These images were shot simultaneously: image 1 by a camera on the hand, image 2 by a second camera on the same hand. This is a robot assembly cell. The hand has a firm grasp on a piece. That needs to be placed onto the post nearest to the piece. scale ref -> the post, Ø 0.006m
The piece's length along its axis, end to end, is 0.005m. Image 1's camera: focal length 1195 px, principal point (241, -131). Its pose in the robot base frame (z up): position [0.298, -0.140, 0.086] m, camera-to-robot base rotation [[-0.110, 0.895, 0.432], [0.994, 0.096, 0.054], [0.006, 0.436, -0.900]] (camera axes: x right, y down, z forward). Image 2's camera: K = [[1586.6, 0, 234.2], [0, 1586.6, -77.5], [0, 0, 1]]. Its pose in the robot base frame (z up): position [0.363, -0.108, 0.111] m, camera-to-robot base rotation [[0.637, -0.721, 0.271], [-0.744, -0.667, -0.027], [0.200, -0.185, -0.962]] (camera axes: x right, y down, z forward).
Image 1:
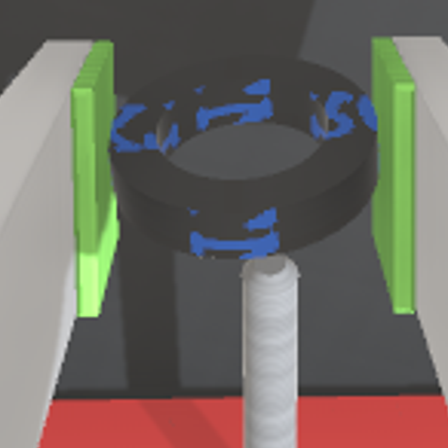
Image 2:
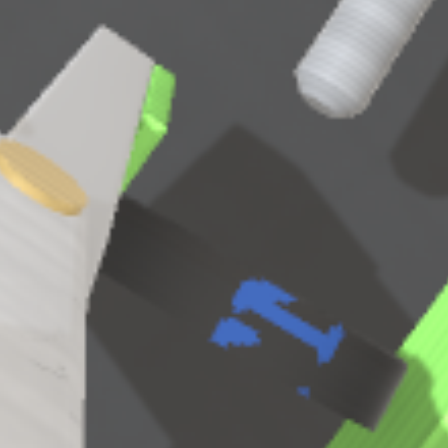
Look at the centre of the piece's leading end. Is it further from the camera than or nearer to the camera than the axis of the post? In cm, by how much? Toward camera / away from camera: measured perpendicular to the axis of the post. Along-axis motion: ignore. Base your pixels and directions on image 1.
0.13 cm nearer

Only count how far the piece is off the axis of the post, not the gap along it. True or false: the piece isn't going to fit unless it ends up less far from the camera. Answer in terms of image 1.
False

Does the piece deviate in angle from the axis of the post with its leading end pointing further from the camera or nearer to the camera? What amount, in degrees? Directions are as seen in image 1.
3° nearer

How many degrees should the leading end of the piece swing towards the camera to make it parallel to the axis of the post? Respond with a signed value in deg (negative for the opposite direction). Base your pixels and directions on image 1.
-3

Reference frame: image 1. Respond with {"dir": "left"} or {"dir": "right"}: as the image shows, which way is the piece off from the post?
{"dir": "left"}

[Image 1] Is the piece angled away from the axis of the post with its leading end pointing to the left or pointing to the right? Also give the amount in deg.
4° right

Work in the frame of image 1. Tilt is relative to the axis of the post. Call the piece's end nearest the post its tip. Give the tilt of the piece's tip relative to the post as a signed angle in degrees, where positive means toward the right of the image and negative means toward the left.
+4°

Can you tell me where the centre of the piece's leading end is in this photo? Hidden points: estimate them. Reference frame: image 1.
(246, 171)

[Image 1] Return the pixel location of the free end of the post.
(270, 263)

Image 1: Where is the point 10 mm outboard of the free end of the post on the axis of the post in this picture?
(269, 190)

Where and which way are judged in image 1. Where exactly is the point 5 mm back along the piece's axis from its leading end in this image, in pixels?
(242, 129)

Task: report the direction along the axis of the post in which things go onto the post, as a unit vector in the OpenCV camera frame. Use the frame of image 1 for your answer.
[0.01, 0.90, 0.44]

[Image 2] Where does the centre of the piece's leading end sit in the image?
(253, 273)

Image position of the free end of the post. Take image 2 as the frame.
(319, 106)

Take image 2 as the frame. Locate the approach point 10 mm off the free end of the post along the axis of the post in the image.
(249, 215)

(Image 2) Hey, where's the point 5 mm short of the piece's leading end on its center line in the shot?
(220, 333)

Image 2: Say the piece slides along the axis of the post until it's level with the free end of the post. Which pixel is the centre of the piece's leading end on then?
(348, 122)

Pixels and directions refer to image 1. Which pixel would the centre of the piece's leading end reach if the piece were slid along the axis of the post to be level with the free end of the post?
(247, 272)
